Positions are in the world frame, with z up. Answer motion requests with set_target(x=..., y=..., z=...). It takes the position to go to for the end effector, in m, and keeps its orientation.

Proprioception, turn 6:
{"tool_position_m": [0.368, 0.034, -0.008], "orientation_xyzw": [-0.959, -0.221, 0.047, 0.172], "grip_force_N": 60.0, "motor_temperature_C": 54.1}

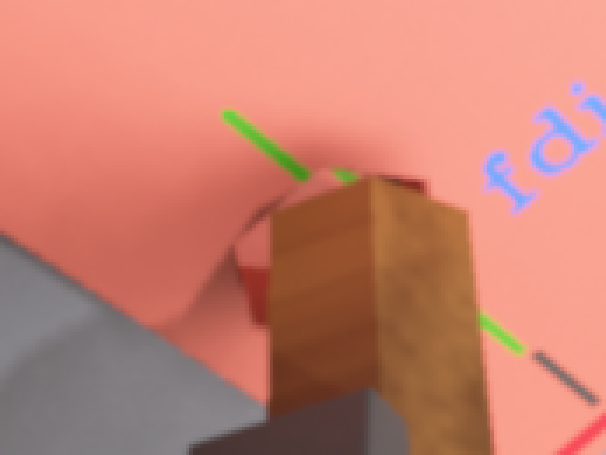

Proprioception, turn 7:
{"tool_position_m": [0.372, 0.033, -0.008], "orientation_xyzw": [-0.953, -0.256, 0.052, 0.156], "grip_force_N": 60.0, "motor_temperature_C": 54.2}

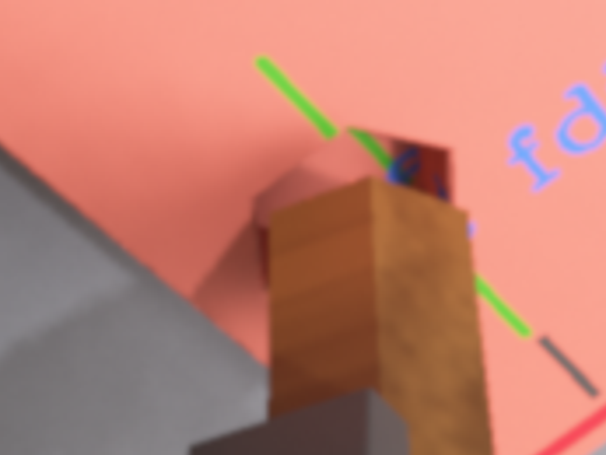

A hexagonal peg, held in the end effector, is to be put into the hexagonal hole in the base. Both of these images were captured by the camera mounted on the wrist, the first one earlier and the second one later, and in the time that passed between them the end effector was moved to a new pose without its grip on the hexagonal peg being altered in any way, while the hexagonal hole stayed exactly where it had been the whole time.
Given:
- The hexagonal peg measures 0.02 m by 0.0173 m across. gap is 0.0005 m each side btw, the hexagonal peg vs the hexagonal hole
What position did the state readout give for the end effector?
[0.372, 0.033, -0.008]
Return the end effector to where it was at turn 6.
set_target(x=0.368, y=0.034, z=-0.008)
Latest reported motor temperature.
54.2 C
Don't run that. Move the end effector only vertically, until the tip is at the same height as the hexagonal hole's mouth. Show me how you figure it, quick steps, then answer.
Now at [0.372, 0.033, -0.008]
Move by [0.000, 0.000, -0.003]
x: 0.372 + 0.000 = 0.372
y: 0.033 + 0.000 = 0.033
z: -0.008 - 0.003 = -0.011
=> set_target(x=0.372, y=0.033, z=-0.011)
